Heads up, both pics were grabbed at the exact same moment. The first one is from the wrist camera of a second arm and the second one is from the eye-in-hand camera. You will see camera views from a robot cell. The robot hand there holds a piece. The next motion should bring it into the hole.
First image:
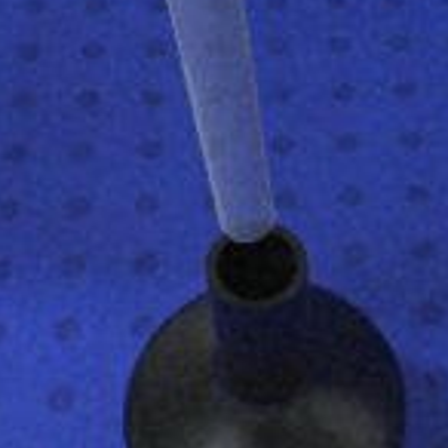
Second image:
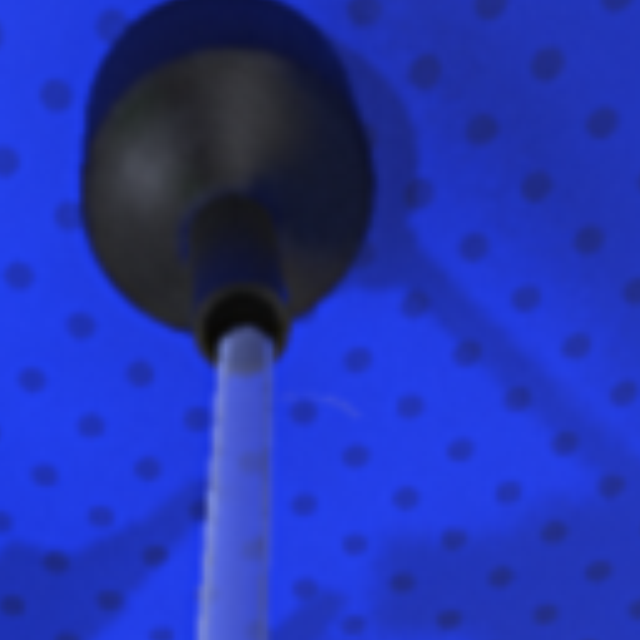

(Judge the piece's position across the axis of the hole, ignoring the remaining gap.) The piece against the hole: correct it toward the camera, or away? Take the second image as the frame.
away
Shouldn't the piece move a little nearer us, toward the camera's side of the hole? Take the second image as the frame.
No
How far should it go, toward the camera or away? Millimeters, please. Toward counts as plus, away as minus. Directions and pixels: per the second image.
-1.4 mm
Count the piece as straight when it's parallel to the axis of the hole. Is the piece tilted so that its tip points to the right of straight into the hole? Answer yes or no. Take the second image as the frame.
yes
